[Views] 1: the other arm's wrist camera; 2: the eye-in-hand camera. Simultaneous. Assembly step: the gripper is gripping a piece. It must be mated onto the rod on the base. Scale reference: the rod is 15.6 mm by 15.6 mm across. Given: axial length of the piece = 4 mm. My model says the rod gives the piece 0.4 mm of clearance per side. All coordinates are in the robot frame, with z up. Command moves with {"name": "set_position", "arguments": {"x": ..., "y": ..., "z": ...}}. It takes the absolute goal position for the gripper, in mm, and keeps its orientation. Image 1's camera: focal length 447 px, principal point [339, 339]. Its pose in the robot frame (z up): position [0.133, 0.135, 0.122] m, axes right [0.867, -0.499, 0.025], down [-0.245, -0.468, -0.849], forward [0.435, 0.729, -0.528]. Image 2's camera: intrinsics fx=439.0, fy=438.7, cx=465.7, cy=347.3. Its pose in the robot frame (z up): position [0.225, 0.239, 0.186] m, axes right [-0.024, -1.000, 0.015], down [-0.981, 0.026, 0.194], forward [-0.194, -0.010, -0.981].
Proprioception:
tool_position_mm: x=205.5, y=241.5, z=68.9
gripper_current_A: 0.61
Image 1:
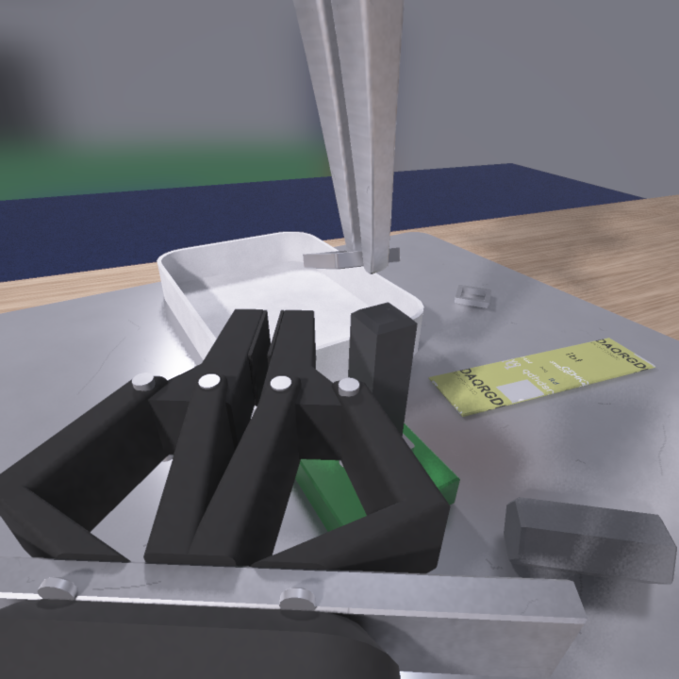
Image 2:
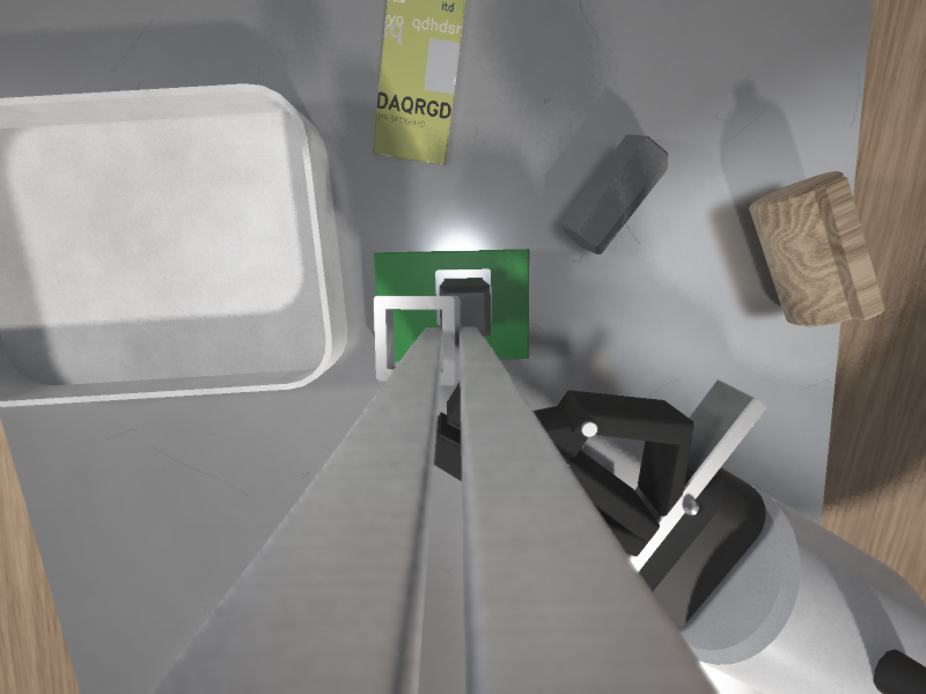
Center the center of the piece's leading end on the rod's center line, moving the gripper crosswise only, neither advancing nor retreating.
{"name": "set_position", "arguments": {"x": 211.0, "y": 228.8, "z": 68.9}}
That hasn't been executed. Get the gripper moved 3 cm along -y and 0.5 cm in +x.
{"name": "set_position", "arguments": {"x": 210.5, "y": 211.5, "z": 68.9}}
